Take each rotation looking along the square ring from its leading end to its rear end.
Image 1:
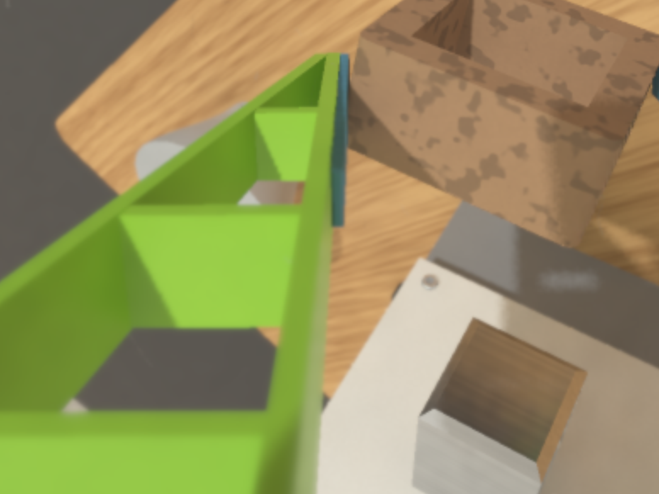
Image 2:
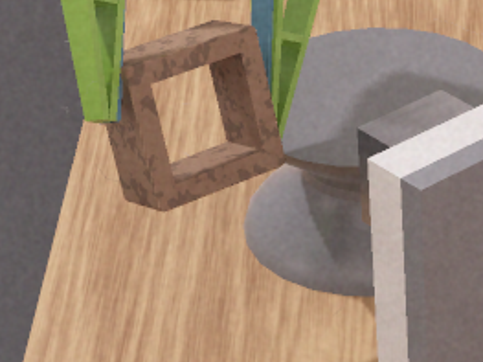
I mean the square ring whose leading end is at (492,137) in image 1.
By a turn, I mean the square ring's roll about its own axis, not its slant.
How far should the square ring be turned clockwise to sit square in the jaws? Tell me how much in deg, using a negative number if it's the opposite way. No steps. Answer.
27
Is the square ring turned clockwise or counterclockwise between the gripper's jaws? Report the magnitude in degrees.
Counterclockwise, 27°
